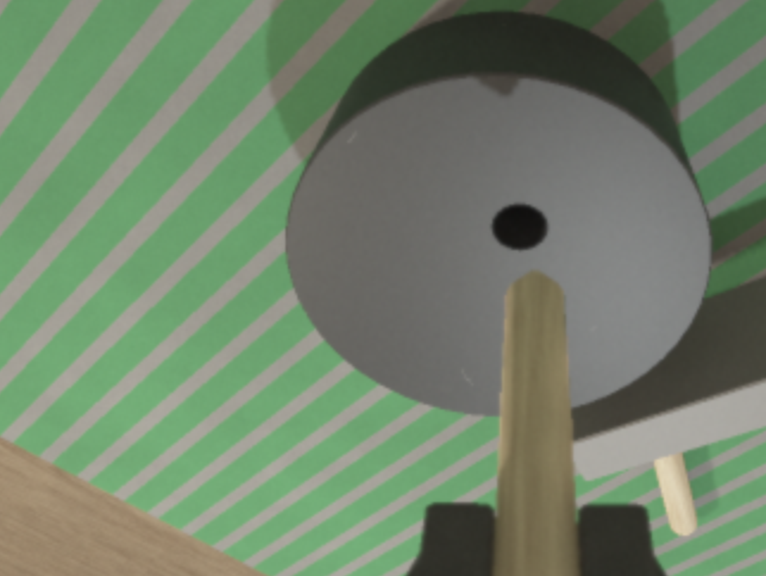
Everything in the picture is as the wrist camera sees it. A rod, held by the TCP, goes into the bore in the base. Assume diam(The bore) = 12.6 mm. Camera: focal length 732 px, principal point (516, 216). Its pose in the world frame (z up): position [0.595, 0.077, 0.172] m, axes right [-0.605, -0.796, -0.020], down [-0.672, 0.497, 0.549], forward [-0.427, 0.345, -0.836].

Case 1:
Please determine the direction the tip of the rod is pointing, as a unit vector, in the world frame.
[0.00, 0.00, -1.00]

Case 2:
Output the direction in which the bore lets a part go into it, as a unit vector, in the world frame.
[0.00, 0.00, -1.00]

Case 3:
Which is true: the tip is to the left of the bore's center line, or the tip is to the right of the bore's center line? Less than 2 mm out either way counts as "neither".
Right

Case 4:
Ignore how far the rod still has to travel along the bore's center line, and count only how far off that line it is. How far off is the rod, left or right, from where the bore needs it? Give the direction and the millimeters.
3.2 mm right

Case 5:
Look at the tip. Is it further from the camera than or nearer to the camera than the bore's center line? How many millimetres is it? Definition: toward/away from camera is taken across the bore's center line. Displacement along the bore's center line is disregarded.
Nearer, 8.9 mm

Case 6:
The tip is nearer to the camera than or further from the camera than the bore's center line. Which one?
Nearer

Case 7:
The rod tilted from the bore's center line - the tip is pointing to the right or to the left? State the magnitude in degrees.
0 degrees

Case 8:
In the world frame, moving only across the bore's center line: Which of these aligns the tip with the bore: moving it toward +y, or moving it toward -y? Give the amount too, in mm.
+y, 7.9 mm
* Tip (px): (535, 276)
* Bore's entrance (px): (519, 227)
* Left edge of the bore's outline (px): (491, 227)
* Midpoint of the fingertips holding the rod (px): (536, 523)
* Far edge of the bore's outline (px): (519, 250)
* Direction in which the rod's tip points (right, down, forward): [0.02, -0.55, 0.84]
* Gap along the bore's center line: 28.9 mm
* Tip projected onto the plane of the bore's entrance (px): (534, 193)
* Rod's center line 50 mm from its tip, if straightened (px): (535, 525)
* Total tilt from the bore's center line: 0 degrees
